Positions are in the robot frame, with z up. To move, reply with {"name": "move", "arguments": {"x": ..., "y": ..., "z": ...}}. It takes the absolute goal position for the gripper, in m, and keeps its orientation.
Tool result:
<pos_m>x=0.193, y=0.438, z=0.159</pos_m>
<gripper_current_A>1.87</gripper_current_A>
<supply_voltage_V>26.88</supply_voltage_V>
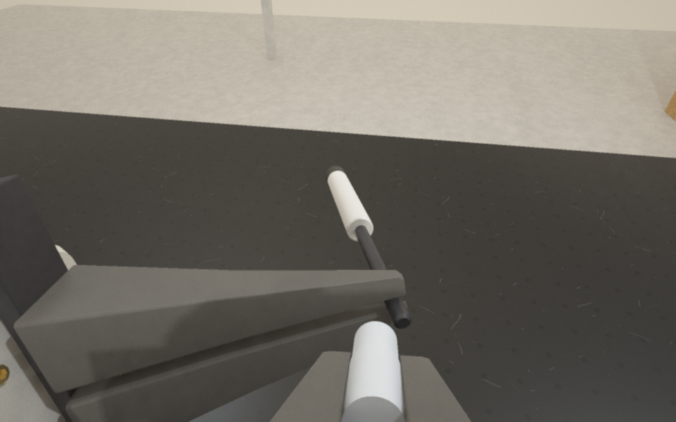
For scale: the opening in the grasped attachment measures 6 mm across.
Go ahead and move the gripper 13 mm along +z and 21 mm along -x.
{"name": "move", "arguments": {"x": 0.172, "y": 0.438, "z": 0.172}}

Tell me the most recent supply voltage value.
26.88 V
